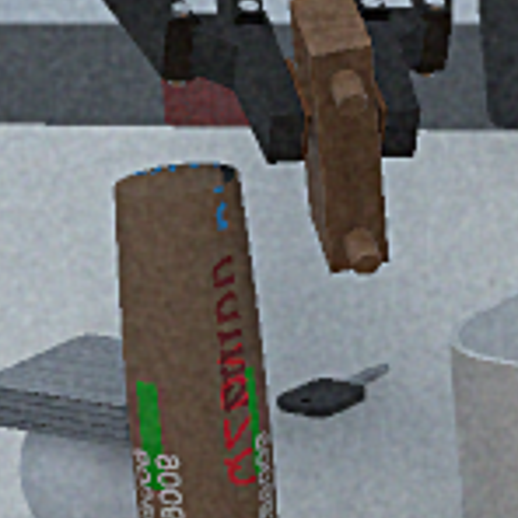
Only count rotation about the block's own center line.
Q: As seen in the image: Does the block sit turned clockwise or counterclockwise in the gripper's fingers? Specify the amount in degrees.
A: counterclockwise, 10°
